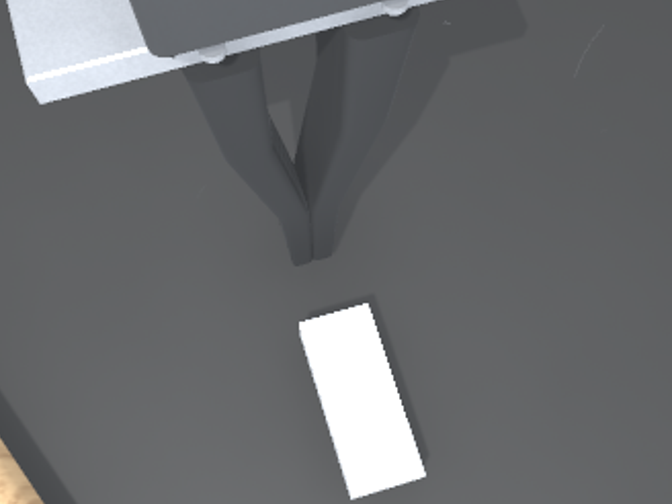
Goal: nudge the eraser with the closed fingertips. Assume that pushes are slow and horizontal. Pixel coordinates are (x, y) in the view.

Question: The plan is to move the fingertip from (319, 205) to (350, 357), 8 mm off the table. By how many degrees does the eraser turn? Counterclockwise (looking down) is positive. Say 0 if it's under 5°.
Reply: 0
